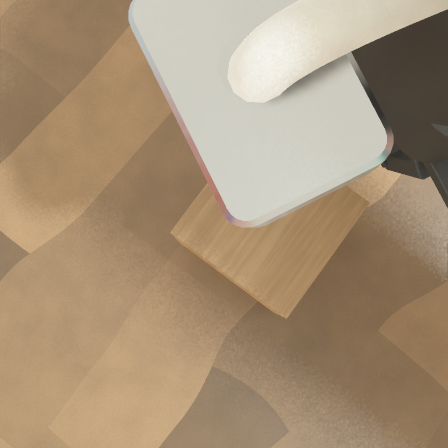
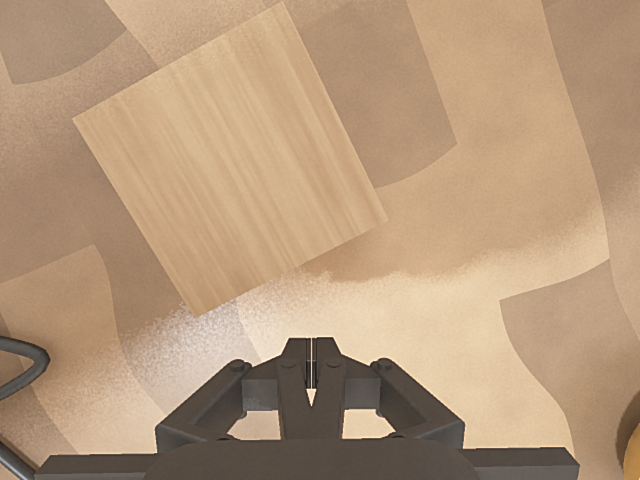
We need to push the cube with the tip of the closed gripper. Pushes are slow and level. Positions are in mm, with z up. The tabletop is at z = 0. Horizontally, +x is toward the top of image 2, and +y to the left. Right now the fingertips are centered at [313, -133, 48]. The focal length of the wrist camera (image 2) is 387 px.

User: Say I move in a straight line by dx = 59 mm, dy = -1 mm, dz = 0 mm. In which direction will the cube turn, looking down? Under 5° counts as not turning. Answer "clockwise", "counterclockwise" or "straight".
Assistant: counterclockwise
